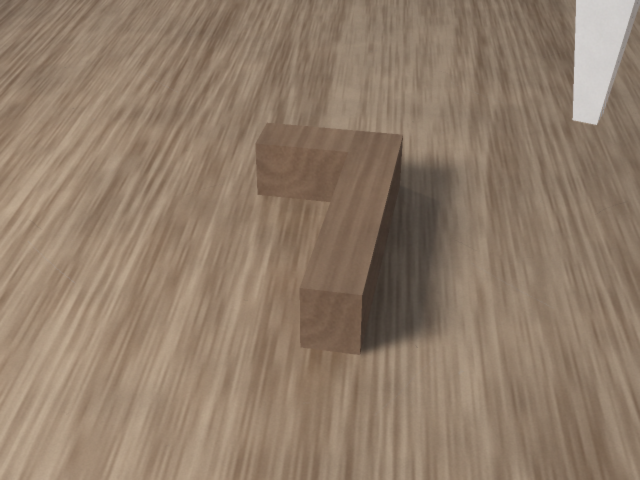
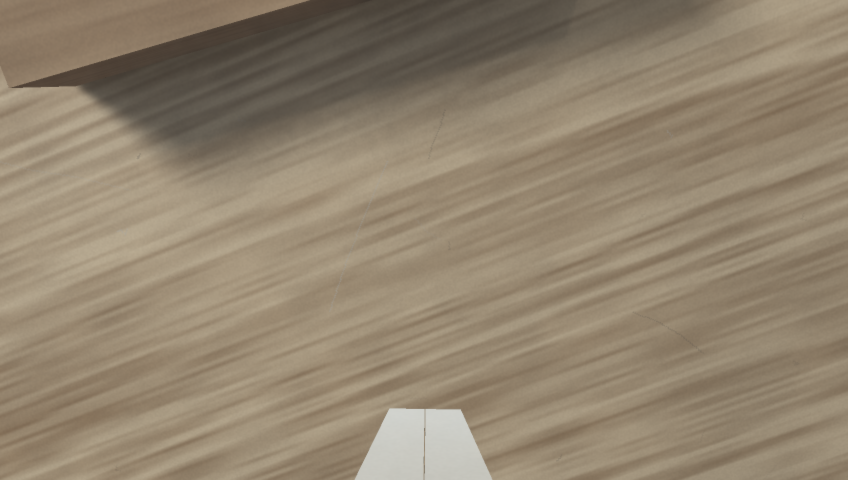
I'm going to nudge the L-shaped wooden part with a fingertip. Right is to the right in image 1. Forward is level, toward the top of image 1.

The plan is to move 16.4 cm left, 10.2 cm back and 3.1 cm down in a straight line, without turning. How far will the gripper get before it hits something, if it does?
All the way
